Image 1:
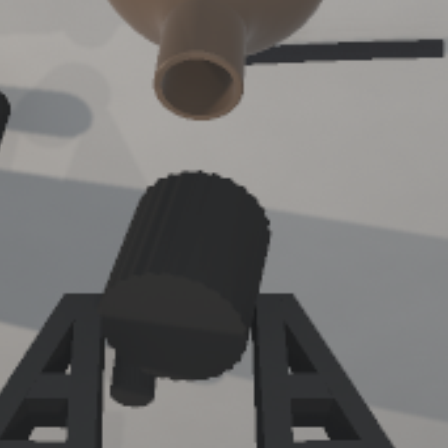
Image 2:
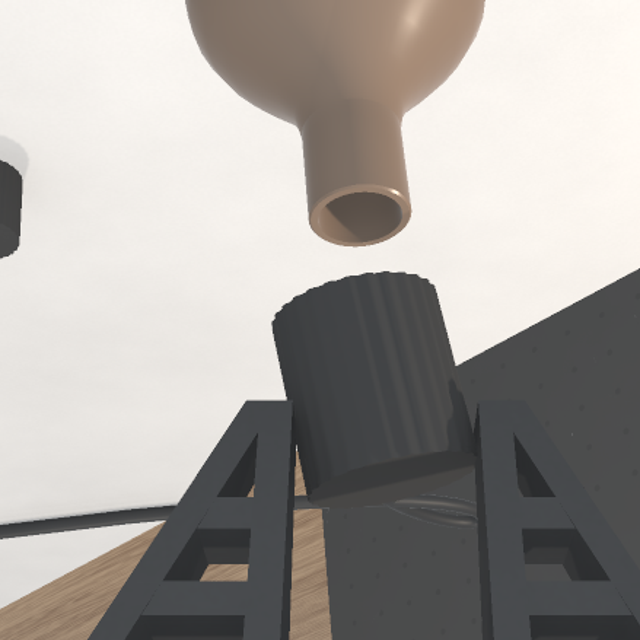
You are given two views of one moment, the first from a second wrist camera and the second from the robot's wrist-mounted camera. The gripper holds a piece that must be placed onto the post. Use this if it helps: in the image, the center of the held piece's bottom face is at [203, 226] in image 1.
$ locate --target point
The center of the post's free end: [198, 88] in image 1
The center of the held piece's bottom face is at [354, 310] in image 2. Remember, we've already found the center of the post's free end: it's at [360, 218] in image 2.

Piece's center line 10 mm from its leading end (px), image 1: [186, 280]
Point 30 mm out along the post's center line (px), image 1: [178, 264]
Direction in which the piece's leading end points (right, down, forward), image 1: [0.22, -0.69, 0.69]
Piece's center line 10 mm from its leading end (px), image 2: [375, 402]
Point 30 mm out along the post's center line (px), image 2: [385, 457]
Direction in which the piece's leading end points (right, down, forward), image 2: [-0.22, -0.93, 0.30]
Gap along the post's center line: 17 mm
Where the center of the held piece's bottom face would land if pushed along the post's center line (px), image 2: [341, 175]
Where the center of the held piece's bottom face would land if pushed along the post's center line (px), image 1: [211, 134]

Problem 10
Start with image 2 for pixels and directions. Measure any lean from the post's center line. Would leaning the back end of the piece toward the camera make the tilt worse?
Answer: No

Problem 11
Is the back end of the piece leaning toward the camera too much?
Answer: No

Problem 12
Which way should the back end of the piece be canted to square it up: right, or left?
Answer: It should be canted left.

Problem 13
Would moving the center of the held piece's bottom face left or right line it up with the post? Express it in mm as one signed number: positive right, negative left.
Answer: +2

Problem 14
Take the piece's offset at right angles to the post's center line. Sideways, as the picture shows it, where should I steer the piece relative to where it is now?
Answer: Further right

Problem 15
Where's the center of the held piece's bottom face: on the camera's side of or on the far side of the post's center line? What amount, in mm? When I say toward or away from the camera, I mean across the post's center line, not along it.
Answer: 8 mm to the camera's side

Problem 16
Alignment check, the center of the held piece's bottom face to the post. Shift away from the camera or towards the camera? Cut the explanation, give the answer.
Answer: Away

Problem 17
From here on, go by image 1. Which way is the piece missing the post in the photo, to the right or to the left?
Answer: It's missing it to the right.

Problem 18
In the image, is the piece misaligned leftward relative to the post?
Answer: No

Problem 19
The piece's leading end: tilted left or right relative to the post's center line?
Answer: Right

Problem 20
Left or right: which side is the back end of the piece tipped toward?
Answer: Left
